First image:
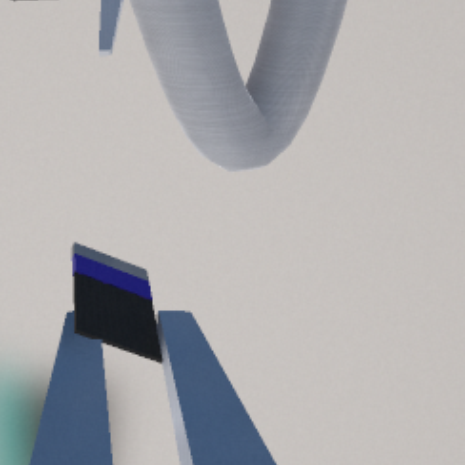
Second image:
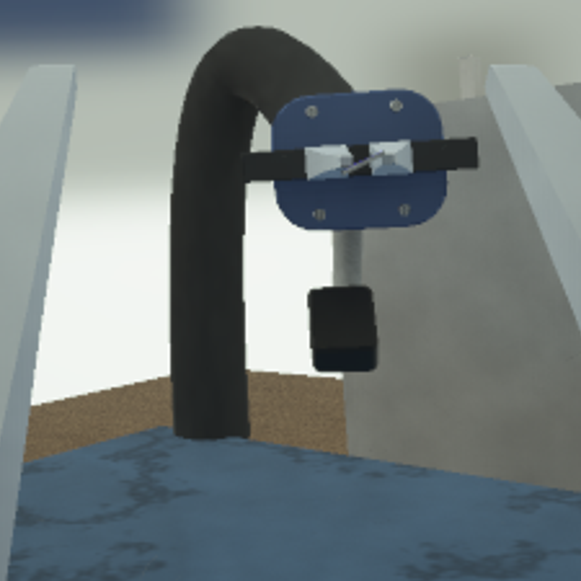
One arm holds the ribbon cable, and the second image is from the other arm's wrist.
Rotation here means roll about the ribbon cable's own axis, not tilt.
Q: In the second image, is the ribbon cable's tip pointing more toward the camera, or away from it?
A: Toward

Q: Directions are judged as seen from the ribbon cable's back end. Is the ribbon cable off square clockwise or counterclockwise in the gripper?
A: Clockwise

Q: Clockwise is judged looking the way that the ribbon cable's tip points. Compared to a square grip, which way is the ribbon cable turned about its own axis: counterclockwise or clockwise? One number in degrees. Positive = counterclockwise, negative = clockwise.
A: -23

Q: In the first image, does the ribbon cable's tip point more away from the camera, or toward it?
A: Away

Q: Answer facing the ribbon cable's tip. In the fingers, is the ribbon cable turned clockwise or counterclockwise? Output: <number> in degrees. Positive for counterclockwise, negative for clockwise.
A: 23
